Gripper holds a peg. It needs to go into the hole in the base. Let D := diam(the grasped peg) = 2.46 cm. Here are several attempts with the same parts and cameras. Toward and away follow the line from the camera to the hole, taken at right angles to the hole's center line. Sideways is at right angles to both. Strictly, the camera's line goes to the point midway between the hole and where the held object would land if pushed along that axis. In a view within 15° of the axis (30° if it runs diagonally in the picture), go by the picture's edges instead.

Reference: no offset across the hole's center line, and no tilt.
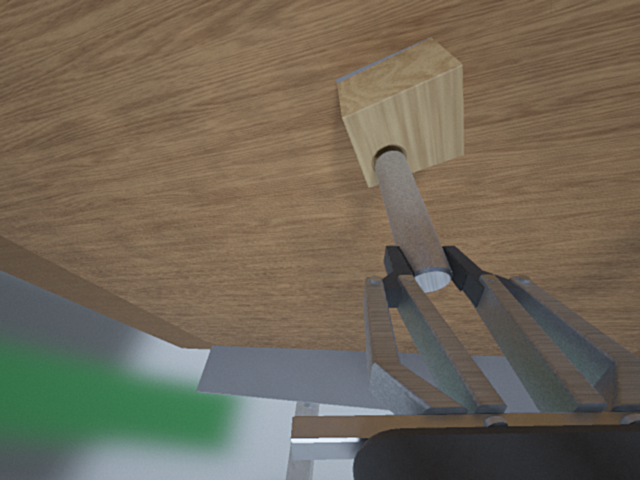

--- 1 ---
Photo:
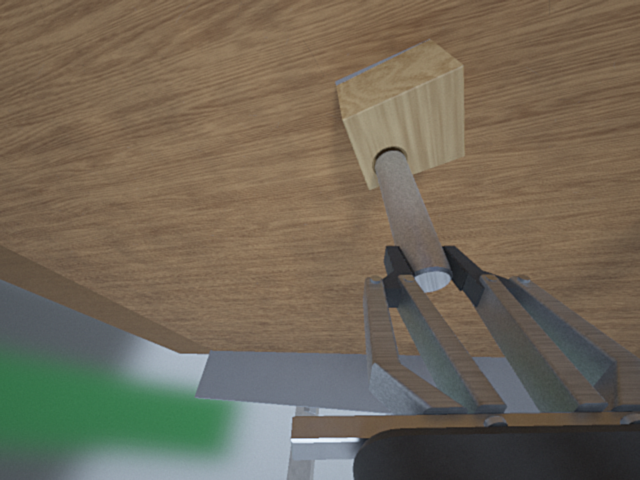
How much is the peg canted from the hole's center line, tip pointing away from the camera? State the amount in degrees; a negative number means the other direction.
0
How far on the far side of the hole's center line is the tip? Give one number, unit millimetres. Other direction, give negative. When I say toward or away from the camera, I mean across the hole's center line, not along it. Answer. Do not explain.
0.0
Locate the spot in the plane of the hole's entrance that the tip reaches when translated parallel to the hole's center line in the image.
[389, 162]
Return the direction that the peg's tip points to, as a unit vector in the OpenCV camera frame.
[-0.01, -0.76, 0.64]

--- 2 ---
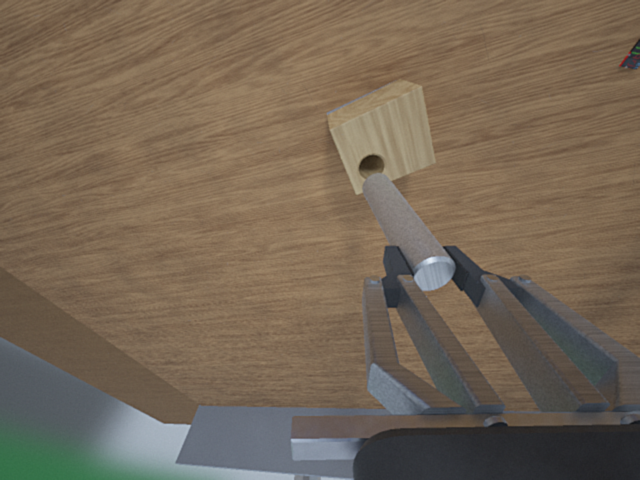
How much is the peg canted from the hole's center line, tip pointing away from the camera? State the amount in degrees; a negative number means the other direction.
-3
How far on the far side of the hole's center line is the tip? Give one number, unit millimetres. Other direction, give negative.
2.9
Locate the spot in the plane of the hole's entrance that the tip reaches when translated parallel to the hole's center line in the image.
[369, 172]
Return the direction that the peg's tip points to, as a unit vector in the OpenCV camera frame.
[-0.10, -0.60, 0.80]

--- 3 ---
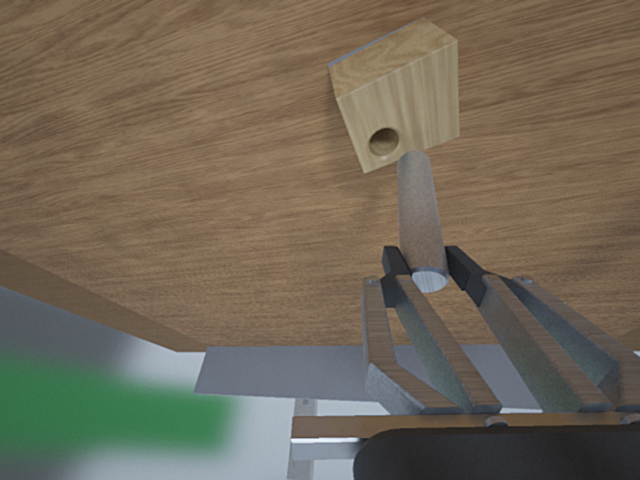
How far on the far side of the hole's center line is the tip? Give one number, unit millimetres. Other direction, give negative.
19.8
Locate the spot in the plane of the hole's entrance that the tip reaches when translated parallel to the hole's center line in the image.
[408, 153]
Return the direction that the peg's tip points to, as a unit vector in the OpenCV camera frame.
[0.17, -0.76, 0.63]

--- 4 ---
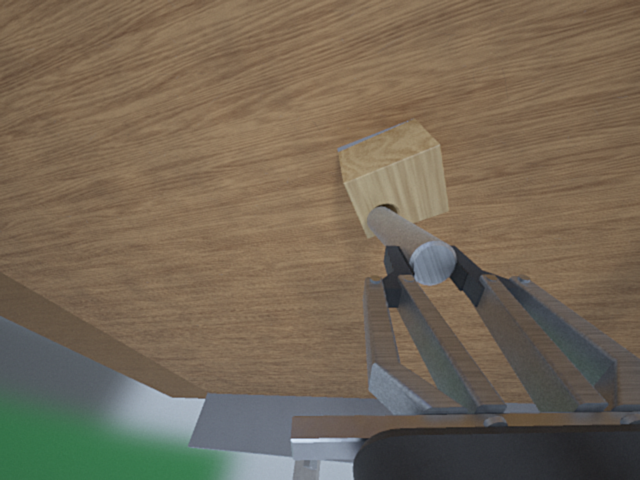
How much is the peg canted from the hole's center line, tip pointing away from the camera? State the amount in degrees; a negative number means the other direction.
22
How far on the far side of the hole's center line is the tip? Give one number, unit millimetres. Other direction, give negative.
-3.0
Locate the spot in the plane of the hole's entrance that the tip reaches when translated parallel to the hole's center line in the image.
[378, 215]
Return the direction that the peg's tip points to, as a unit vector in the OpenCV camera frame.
[-0.03, -0.29, 0.96]

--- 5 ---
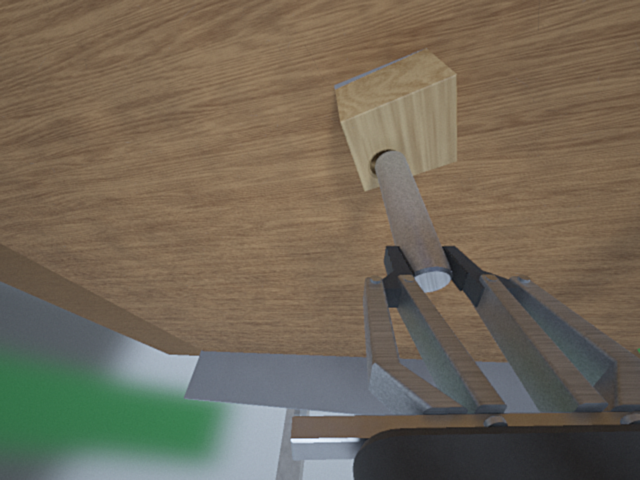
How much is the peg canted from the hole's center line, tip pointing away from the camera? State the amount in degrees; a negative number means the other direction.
-1
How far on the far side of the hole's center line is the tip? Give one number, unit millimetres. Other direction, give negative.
-3.7
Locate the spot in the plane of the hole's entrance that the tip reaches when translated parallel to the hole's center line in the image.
[388, 159]
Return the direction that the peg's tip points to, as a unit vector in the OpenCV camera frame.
[-0.01, -0.76, 0.64]
